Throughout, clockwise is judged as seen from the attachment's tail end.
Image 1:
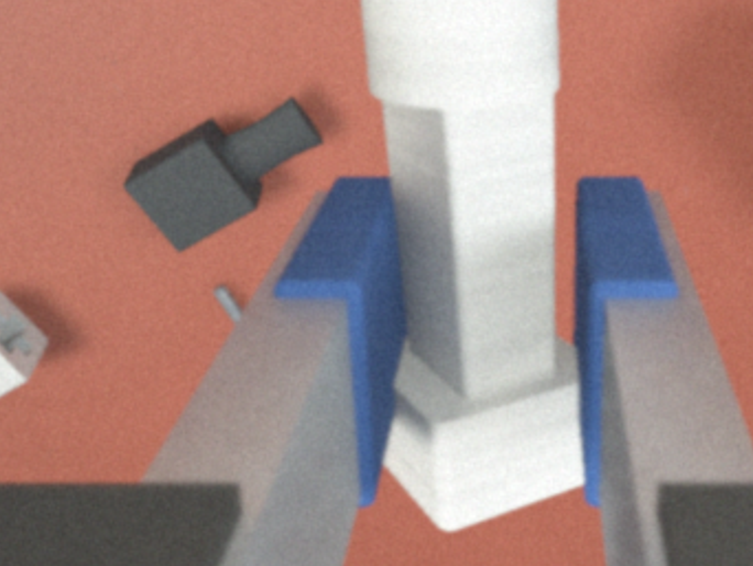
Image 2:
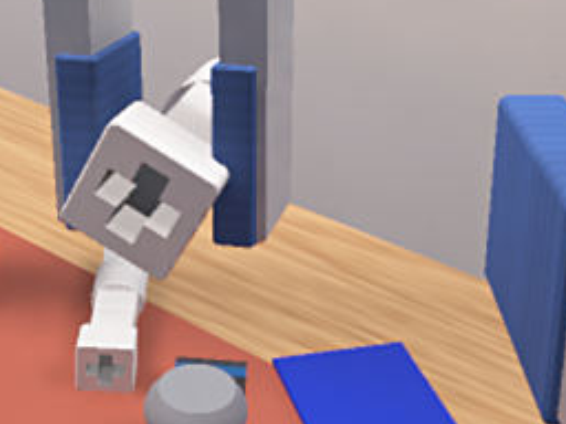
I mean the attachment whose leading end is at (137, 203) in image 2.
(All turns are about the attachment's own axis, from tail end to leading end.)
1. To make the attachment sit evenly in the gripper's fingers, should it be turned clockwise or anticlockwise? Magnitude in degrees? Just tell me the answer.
Clockwise, 29.8 degrees
